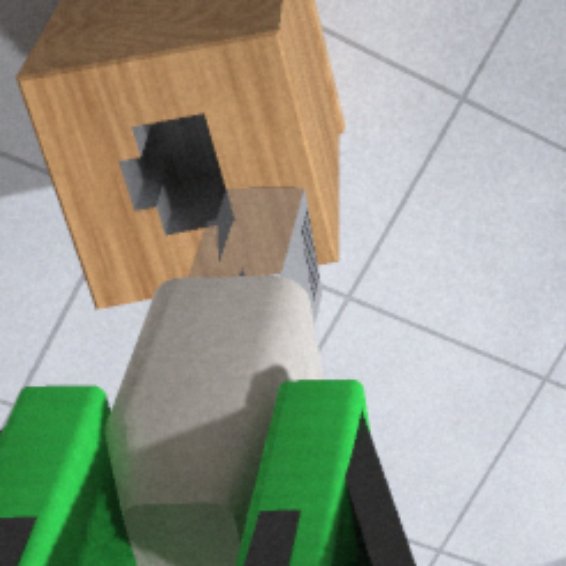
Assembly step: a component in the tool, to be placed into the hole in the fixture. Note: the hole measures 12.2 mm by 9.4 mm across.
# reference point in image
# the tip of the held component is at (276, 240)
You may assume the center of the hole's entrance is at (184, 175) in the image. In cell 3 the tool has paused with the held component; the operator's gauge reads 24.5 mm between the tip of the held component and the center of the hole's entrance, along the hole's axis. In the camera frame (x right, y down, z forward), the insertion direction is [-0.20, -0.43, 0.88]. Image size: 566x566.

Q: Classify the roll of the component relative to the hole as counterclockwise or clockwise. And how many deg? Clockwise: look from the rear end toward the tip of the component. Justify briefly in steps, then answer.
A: Across its tip, its midline runs from (225, 241) to (326, 239)
Matched to the hole, that would run from (226, 246) to (325, 235)
So it's rolled about 6° clockwise
So: 6 deg clockwise
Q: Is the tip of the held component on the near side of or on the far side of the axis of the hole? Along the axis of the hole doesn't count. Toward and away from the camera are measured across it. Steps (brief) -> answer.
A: Tip at (276, 240), hole at (184, 175)
Gap along the axis ≈ 24.5 mm
Pushed straight in, it lands at (285, 140)
Its miss has a component of 51.3 px to the near side
Scale that way ≈ 9.08 px/mm
Offset = 51.3 / 9.08 = 5.6 mm
So: Near side
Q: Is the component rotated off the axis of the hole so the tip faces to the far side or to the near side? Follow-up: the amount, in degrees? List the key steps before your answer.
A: If it were straight, the component would be seen about 25° from end-on
It's seen about 38° from end-on
Its rear end leans 38 - 25 = 13° to the far side, so its tip points to the near side
So: 13 deg to the near side
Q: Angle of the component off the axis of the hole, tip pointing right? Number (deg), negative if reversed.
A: 5
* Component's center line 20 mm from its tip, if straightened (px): (266, 350)
